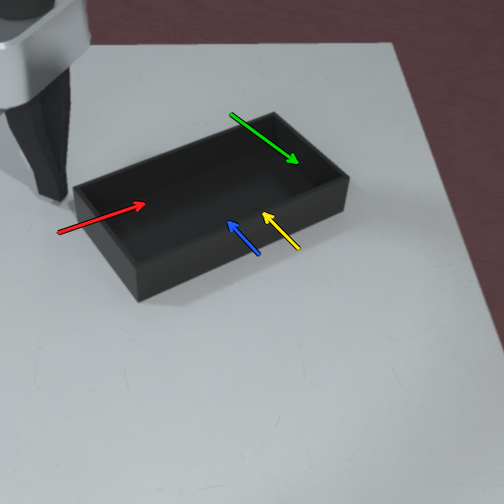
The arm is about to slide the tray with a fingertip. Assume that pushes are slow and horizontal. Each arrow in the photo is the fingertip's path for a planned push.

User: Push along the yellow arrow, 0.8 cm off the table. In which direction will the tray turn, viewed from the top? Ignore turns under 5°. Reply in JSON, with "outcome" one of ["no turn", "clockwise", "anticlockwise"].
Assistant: {"outcome": "anticlockwise"}
